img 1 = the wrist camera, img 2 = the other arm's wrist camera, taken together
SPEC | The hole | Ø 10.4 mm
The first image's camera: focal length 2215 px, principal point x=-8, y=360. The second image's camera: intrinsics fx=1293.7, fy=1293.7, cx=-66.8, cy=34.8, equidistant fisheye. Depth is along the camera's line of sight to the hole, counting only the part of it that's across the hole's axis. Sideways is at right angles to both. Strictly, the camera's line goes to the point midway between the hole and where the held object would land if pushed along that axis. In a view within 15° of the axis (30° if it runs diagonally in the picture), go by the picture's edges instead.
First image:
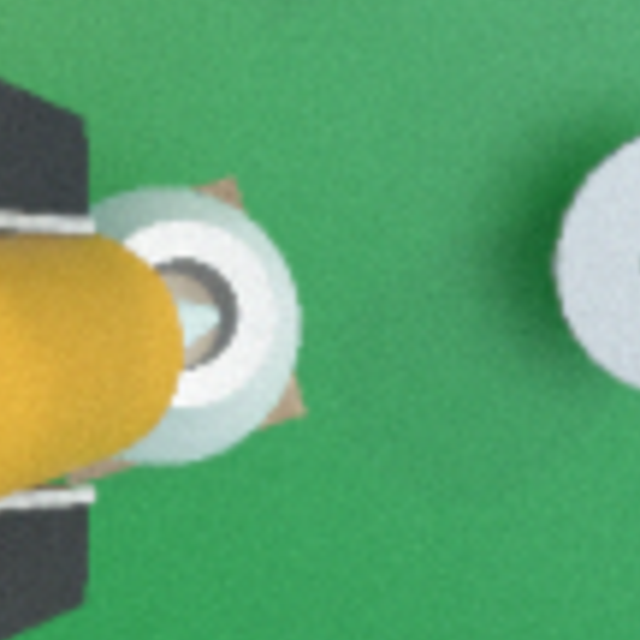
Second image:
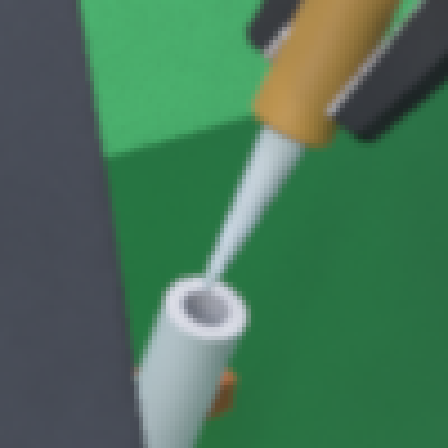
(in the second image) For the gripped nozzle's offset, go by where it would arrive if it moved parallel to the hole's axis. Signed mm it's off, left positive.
1.6 mm

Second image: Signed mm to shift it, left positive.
-1.6 mm

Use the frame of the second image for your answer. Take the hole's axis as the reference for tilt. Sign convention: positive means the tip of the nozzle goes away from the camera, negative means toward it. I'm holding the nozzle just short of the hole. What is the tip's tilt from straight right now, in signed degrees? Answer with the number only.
-16.5

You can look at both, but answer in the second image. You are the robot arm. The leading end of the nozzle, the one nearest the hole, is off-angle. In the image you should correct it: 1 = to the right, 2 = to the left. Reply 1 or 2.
1

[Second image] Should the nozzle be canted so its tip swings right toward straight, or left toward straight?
Right

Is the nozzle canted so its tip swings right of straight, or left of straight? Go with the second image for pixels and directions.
Left

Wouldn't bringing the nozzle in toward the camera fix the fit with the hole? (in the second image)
No

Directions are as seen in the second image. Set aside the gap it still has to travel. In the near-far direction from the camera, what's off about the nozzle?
It's too near the camera.

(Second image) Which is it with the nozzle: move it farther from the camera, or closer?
Move it farther from the camera, 1.4 mm.
